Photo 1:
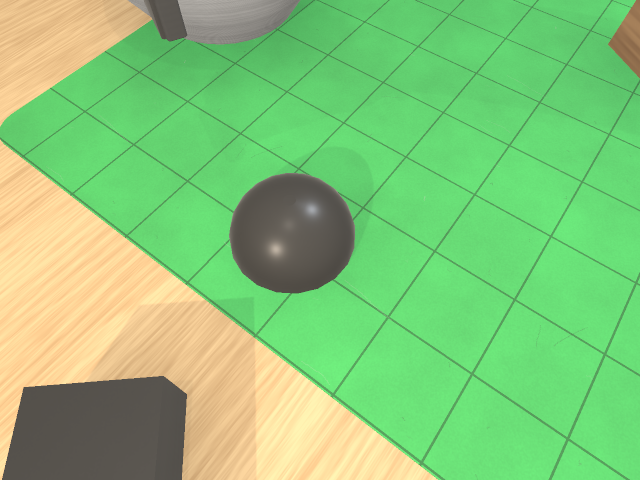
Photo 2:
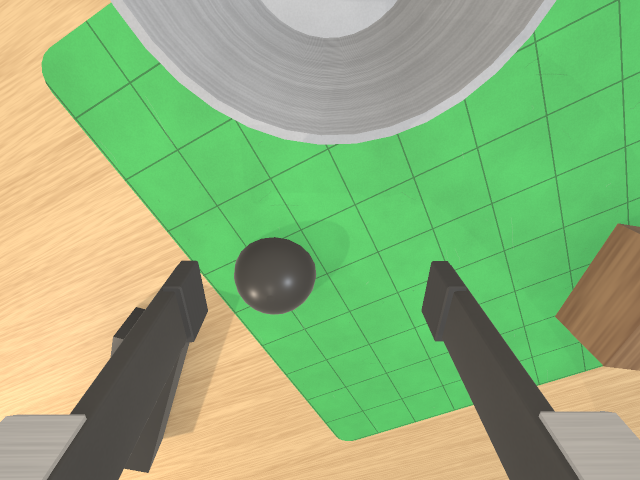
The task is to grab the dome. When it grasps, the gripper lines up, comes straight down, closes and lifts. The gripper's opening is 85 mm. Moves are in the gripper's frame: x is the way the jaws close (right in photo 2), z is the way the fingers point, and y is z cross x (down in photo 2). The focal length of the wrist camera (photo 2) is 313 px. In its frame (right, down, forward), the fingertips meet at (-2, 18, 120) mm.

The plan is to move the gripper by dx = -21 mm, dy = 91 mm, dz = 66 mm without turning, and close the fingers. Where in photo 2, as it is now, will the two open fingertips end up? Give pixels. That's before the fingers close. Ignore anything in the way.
(224, 335) and (345, 335)

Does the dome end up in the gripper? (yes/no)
no

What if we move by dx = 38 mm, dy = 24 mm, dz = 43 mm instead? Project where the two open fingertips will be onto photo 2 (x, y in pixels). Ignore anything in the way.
(307, 275) and (464, 275)

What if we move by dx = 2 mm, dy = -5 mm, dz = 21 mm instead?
(220, 248) and (416, 248)

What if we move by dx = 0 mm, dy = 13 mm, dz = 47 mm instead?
(235, 253) and (394, 253)

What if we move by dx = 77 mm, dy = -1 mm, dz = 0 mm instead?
(406, 285) and (624, 285)
